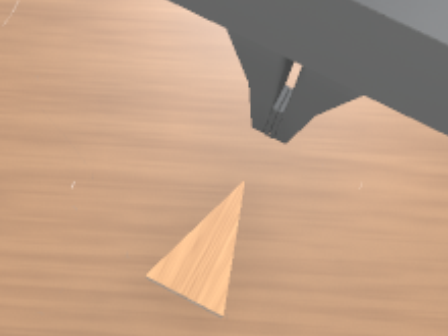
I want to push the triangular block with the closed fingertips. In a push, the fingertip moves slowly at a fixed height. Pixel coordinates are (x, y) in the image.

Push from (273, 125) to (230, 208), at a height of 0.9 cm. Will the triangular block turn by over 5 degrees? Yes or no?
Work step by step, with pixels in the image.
In the image, it goes mostly down.
The center of mass is at (204, 258).
The push's line passes through the center of mass.
Pushing down, through the center of mass, slides it with almost no turn.
Answer: No
